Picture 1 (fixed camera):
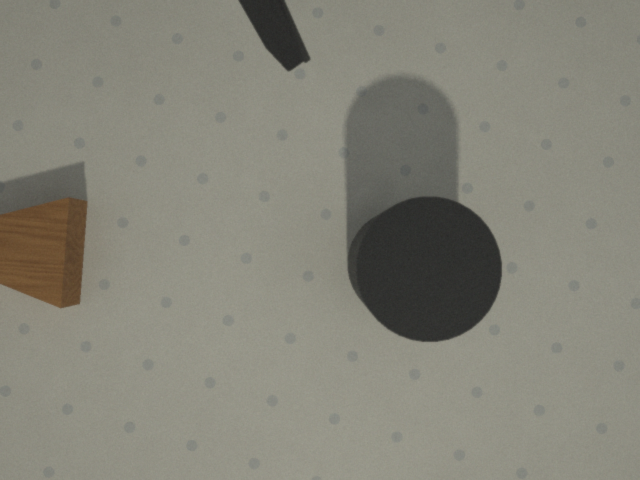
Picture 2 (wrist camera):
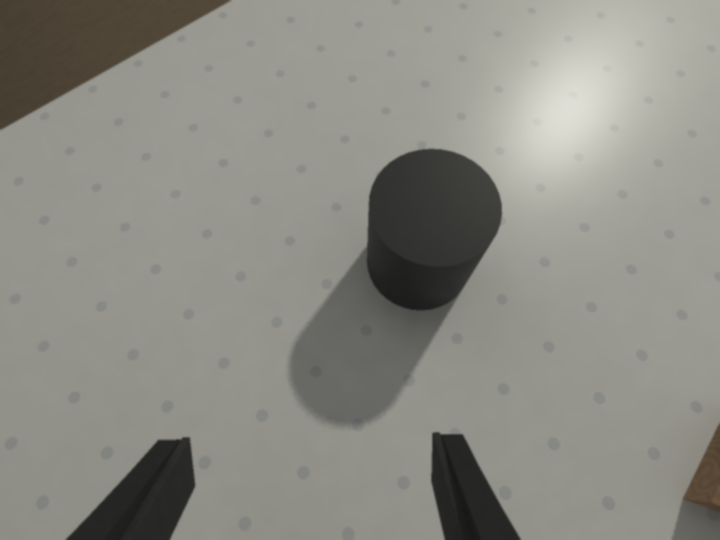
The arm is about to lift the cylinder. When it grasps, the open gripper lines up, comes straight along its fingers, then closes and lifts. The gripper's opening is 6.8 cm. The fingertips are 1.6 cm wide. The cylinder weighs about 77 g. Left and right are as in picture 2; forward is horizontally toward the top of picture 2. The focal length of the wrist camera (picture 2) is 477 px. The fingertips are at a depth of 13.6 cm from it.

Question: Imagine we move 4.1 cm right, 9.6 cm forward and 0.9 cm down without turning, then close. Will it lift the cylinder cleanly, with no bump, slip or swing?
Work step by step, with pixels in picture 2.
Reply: Open fingertips: (343, 186) and (524, 183)
Their height above the table: 4.2 cm
Way in: clear.
The fingers overlap it by 1.7 cm from their tips.
Width at the pads: 4.6 cm
Once gripped, the pads press on it head-on.
Weight: about 77 g
Center of mass: (425, 236)
The pads can hold that.
Answer: Yes

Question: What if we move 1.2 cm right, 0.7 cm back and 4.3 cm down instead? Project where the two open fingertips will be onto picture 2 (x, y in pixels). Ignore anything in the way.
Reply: (263, 479) and (449, 475)

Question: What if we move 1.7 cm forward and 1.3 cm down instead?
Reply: (212, 405) and (423, 401)
